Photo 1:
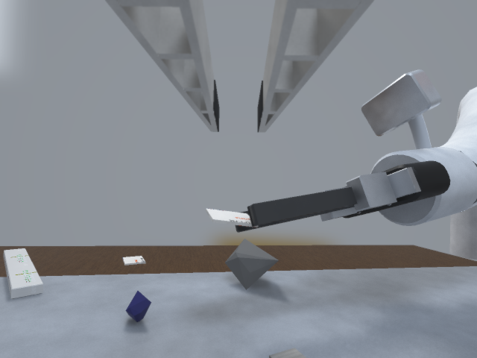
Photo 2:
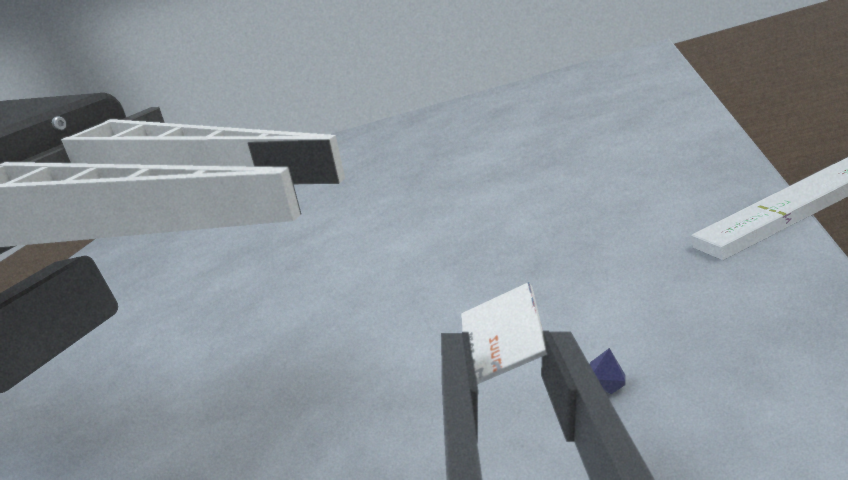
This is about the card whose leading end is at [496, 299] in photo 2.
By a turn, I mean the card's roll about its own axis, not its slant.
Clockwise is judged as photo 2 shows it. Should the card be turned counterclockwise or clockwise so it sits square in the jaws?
clockwise
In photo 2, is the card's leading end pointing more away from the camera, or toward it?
away
